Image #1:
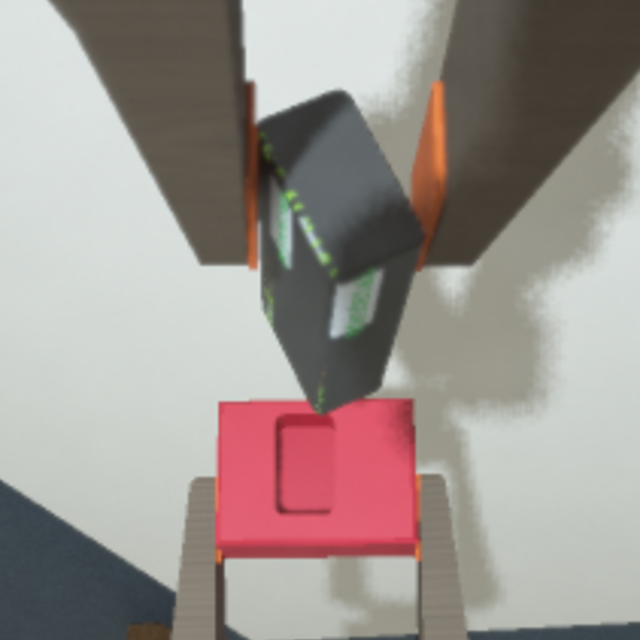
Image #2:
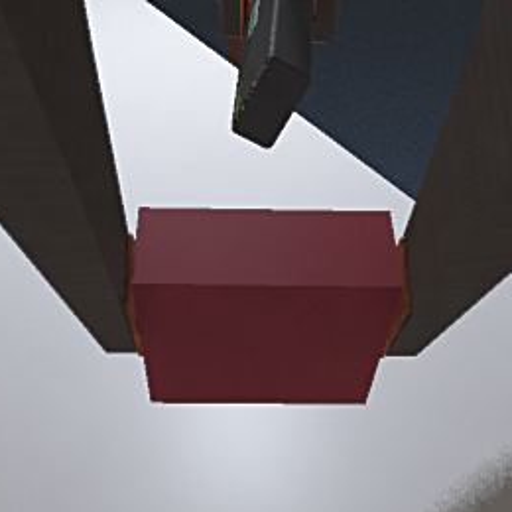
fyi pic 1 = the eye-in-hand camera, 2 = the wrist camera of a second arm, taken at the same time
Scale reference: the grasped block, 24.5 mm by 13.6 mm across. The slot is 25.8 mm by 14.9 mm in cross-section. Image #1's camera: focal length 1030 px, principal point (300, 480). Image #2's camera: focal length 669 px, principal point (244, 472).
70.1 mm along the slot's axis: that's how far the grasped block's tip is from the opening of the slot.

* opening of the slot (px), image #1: (304, 463)
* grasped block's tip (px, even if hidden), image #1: (321, 345)
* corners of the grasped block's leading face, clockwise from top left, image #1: (261, 303), (324, 276), (382, 387), (317, 415)
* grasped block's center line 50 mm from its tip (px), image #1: (336, 206)
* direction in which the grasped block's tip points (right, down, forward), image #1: [-0.02, 0.24, 0.97]
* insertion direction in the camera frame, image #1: [0.06, 0.23, 0.97]
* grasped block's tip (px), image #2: (269, 106)
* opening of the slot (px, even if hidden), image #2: (247, 280)
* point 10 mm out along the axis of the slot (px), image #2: (247, 248)
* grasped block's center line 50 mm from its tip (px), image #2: (277, 11)
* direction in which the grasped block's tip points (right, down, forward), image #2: [-0.07, 0.87, -0.49]
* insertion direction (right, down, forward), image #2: [0.01, 0.87, -0.49]
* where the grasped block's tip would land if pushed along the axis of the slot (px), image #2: (277, 293)
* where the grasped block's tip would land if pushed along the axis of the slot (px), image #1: (332, 447)

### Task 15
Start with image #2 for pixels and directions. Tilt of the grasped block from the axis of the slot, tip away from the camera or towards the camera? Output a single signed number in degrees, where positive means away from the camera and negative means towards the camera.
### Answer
-1

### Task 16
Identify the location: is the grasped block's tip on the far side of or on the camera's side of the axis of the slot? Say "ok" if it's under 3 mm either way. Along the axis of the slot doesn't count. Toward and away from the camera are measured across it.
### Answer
far side

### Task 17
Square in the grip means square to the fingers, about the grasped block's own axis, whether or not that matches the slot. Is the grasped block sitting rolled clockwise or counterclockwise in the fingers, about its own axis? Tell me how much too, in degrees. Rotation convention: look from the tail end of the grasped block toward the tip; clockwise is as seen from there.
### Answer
counterclockwise, 25 deg

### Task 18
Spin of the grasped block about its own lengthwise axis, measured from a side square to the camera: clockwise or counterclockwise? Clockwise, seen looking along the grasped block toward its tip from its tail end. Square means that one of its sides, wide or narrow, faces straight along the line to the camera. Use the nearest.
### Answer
counterclockwise

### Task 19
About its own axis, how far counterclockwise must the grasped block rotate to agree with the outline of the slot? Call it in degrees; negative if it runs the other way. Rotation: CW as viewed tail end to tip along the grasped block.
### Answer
-25

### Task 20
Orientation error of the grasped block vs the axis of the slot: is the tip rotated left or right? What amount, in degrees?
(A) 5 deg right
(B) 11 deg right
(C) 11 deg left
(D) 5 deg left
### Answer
D

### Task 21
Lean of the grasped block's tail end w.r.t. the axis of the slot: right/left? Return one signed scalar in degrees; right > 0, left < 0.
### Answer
5
